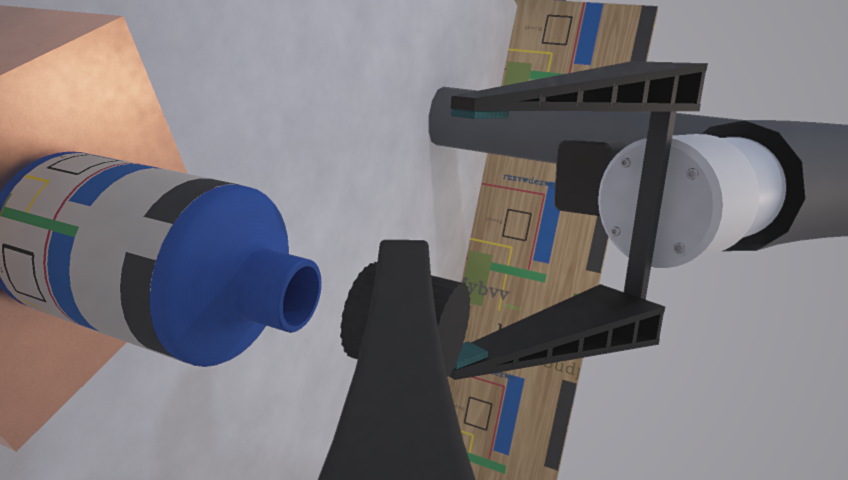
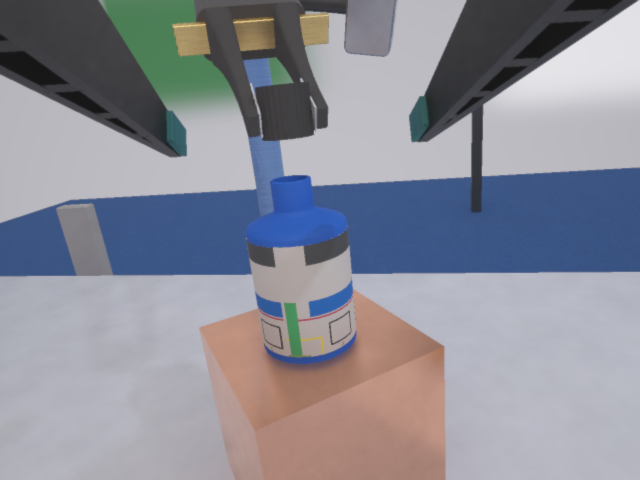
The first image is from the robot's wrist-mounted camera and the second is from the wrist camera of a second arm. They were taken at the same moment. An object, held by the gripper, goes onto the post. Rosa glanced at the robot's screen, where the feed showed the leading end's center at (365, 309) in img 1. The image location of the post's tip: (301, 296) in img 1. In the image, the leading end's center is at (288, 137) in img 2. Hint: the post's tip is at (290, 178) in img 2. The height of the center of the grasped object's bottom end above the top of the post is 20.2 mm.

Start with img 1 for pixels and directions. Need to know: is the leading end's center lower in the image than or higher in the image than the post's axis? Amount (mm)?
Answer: Higher, 1.1 mm
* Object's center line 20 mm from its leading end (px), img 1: (436, 329)
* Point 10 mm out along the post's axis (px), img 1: (332, 305)
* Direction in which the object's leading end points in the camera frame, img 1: [-0.91, -0.20, 0.36]
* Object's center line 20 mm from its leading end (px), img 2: (282, 94)
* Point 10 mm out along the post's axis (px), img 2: (287, 158)
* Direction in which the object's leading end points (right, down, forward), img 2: [0.10, 0.94, 0.32]
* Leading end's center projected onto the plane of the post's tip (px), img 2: (293, 178)
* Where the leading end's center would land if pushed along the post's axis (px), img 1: (301, 291)
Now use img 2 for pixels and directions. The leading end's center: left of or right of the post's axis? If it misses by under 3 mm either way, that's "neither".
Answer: neither
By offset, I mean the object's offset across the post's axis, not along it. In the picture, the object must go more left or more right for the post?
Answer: More left
